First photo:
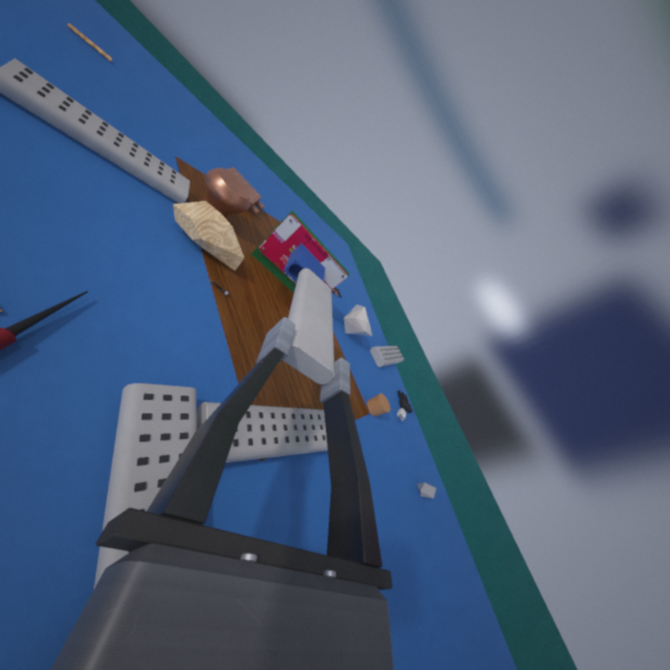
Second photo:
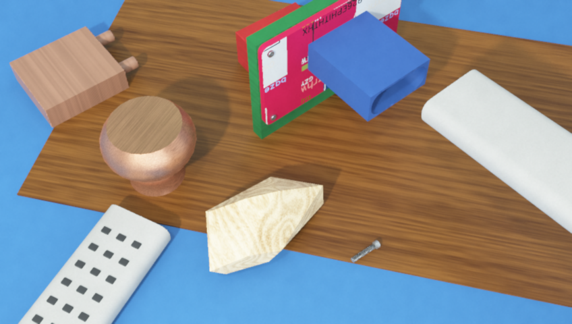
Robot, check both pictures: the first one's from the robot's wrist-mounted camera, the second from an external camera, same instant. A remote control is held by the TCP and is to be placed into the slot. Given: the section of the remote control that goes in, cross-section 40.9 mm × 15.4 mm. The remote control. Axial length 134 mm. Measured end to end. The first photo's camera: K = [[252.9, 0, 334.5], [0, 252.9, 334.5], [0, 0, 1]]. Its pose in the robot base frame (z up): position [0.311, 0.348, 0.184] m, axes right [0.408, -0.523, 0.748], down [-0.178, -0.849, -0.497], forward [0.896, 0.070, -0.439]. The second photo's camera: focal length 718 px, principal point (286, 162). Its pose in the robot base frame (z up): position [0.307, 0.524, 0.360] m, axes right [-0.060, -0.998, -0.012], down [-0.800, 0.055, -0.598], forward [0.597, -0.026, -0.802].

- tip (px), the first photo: (315, 283)
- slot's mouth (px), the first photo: (303, 278)
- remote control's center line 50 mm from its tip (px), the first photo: (313, 305)
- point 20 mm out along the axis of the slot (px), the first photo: (301, 286)
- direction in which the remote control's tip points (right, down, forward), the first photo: [-0.03, -0.57, 0.82]
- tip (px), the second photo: (449, 94)
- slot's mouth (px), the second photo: (398, 90)
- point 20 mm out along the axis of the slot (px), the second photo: (424, 110)
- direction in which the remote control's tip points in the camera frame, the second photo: [-0.60, -0.57, 0.56]
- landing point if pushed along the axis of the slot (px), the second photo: (408, 62)
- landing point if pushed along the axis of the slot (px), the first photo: (317, 271)
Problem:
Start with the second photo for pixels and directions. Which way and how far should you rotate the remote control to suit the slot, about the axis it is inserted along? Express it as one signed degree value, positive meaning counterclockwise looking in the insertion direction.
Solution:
-4°
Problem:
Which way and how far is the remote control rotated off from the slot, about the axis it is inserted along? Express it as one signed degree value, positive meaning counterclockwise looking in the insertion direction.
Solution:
+4°
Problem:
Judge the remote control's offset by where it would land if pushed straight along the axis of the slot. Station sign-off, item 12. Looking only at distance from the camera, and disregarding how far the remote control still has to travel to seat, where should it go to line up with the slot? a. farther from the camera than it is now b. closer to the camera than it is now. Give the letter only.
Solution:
a
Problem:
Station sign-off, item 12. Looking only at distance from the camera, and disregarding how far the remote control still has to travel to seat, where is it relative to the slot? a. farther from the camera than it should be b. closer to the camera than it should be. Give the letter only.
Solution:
b
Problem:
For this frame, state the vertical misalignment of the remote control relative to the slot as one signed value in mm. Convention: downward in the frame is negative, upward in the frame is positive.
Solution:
+15.2 mm
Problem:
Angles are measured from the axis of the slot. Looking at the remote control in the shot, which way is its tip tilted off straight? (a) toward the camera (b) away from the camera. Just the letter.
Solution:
b
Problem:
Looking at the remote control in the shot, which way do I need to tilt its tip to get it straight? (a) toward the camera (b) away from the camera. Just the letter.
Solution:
a
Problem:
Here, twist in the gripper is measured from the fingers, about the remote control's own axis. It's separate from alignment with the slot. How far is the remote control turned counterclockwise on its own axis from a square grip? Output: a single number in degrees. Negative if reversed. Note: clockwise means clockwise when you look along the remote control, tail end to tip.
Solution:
-1
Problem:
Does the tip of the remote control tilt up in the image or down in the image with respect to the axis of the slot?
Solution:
down
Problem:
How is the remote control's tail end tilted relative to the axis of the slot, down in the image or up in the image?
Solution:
up
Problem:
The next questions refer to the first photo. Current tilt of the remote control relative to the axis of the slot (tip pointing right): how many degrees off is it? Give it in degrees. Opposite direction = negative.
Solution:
-2
